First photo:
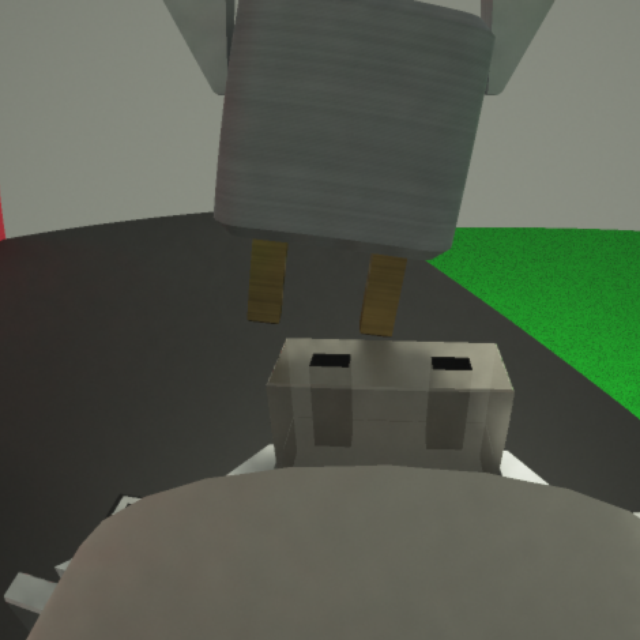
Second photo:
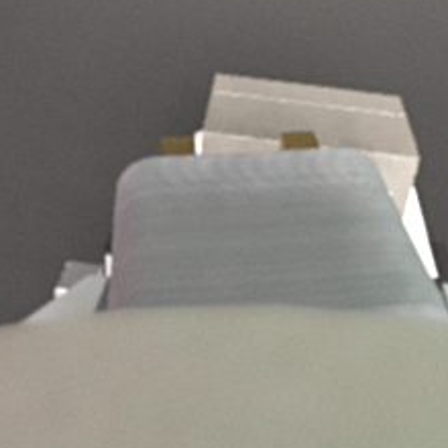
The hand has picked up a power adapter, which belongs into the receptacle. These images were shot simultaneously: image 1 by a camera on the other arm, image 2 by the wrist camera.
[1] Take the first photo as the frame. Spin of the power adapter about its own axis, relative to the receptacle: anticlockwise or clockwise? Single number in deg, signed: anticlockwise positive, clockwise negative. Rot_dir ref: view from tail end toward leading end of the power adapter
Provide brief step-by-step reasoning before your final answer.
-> Across its leading end, its midline runs from (248, 317) to (390, 334)
Matched to the receptacle, that would run from (250, 314) to (390, 337)
So it's rolled about 6° anticlockwise
Answer: 6
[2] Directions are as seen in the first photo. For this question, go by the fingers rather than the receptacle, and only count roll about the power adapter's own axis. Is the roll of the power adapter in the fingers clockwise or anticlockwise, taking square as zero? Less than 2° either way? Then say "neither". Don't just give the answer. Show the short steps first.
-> Across its leading end, its midline runs from (248, 317) to (390, 334)
Square in the fingers, that would run from (248, 317) to (390, 334)
So it's rolled about 0°
Answer: neither
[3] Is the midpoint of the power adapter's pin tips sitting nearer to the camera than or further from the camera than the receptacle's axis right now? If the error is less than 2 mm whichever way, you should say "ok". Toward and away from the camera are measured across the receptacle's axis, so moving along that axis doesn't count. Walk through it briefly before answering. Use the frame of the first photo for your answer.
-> The first photo: leading end at (319, 325), receptacle at (391, 361)
The second photo: leading end at (237, 142), receptacle at (305, 185)
Let g be the gap along the axis, d the offset away from the first photo's camera, and s the offset to the right in the first photo
s ≈ -13.3 mm
In the first photo it looks 6.7 mm out along the axis: 0.87 g + 0.49 d + 0.04 s = 6.7
In the second photo it looks -8.5 mm out along the axis: 0.51 g - 0.85 d + 0.08 s = -8.5
Solving: g = 2.5 mm, d = 10.3 mm
Answer: further
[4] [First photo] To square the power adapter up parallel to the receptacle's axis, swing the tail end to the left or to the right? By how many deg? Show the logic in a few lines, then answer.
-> Leading end at (319, 325)
50 mm back along its center line: (359, 62)
If it were straight, that would be at (313, 60)
The difference has a component of 45.9 px to the right
At about 5.92 px/mm, that's 45.9 / 5.92 = 7.8 mm
Its tail end leans asin(7.8 / 50) = 9° that way, so its leading end points to the left
Answer: left, 9°
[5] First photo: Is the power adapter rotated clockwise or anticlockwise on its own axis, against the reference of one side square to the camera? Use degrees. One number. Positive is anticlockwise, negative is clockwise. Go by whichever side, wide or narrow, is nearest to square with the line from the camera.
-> 1
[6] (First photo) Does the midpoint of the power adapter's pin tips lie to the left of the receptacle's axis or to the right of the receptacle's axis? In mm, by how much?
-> left, 13.3 mm
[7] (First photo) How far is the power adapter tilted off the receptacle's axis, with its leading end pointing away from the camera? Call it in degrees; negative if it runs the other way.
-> 1
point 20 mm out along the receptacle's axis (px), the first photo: (393, 255)
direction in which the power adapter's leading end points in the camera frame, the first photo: [-0.17, 0.88, 0.45]
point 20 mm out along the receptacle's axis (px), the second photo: (307, 245)
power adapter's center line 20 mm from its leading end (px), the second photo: (249, 200)
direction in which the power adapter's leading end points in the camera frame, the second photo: [-0.10, -0.45, 0.89]
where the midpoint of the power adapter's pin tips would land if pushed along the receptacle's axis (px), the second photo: (238, 136)
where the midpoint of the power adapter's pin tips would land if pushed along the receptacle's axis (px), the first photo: (320, 337)
